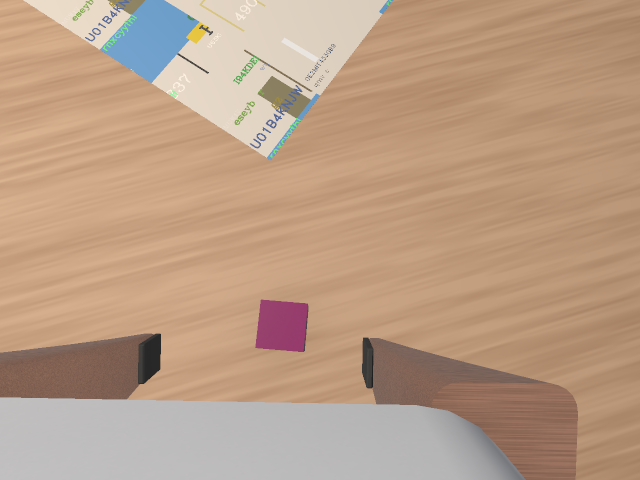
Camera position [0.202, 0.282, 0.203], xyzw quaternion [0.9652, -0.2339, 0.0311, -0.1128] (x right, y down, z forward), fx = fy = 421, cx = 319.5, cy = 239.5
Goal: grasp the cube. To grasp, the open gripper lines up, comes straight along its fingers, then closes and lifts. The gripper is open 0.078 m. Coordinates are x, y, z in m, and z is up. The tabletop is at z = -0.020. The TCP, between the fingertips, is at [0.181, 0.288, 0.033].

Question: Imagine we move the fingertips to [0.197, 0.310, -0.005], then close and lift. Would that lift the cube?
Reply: Yes
